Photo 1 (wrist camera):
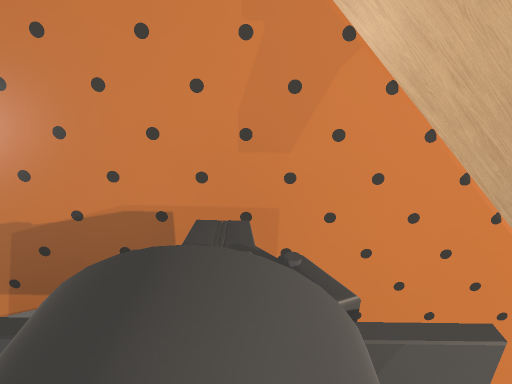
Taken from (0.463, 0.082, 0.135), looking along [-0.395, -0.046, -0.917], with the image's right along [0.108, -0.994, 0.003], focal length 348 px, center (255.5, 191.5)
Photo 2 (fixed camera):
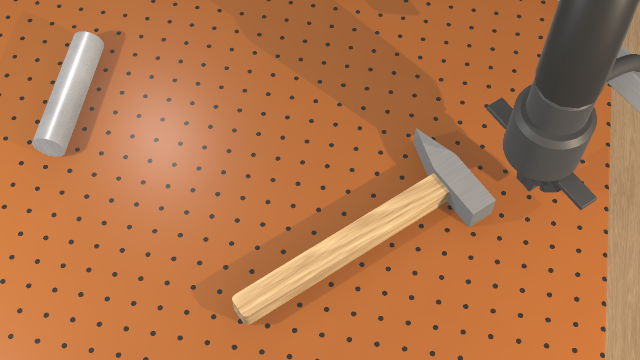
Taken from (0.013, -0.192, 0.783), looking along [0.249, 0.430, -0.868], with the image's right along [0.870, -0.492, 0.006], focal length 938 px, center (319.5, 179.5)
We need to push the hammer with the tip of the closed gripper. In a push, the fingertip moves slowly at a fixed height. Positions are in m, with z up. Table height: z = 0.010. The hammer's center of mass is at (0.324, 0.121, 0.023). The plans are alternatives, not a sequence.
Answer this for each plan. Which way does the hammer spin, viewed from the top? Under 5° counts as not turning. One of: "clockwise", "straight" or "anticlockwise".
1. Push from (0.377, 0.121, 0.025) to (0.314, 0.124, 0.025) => straight
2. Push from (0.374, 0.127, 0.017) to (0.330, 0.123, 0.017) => straight
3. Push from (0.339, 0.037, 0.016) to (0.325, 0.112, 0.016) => straight
